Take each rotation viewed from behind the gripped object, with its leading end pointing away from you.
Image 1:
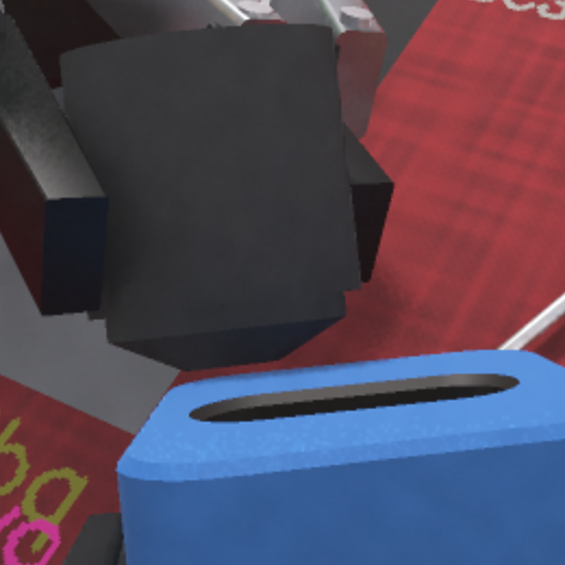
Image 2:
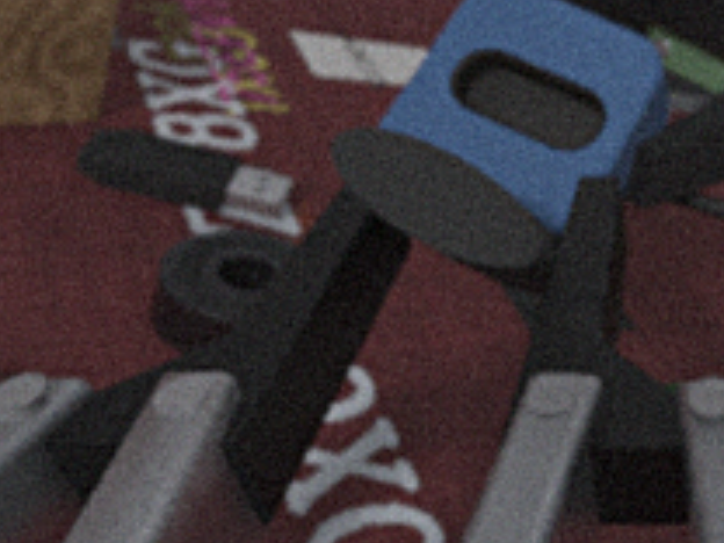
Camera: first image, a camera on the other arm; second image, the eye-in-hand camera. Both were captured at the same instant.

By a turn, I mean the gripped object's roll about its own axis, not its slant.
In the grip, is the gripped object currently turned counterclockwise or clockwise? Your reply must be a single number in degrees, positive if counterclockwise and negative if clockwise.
-29

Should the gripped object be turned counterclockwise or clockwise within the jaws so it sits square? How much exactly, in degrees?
Counterclockwise, 29°

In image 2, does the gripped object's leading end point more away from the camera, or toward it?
Away
